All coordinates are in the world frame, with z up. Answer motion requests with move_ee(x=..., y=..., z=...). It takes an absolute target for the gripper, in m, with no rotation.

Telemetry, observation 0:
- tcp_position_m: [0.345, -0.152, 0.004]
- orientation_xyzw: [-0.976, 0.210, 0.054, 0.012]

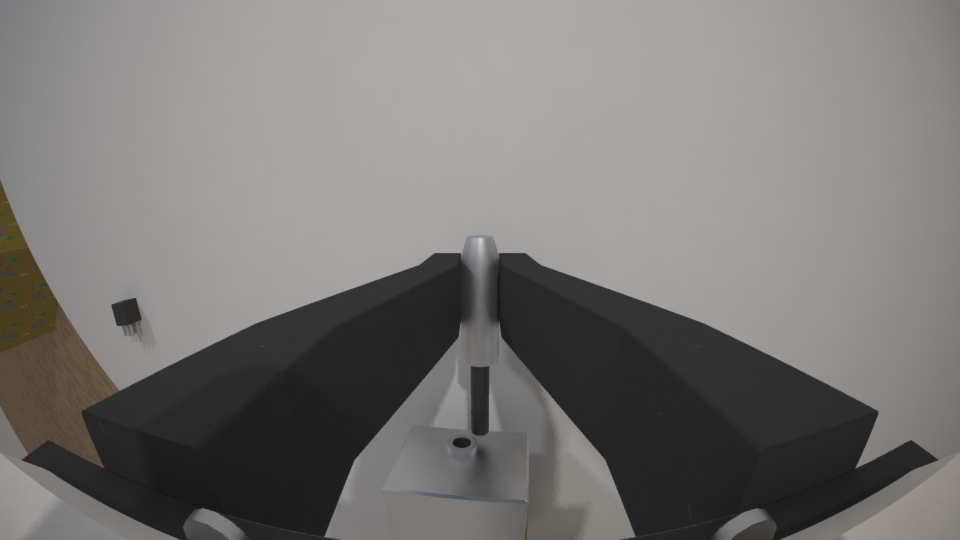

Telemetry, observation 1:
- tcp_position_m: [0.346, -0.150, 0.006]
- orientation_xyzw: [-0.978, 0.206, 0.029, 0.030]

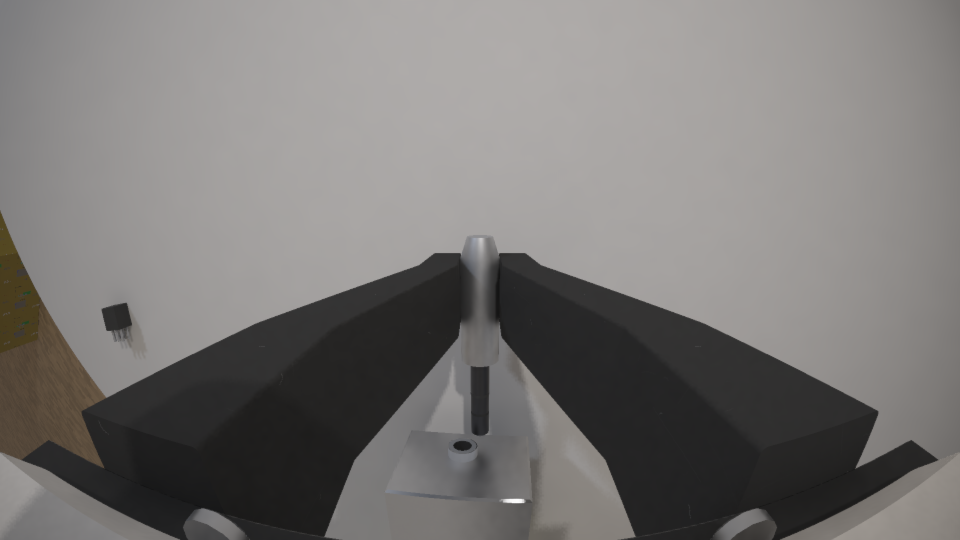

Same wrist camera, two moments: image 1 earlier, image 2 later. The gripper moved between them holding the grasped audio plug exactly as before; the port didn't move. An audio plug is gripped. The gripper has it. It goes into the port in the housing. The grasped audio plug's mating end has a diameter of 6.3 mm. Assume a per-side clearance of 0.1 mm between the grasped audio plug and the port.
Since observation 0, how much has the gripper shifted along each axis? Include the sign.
[0.001, 0.002, 0.002]
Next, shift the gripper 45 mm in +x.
move_ee(x=0.391, y=-0.150, z=0.006)
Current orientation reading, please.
[-0.978, 0.206, 0.029, 0.030]
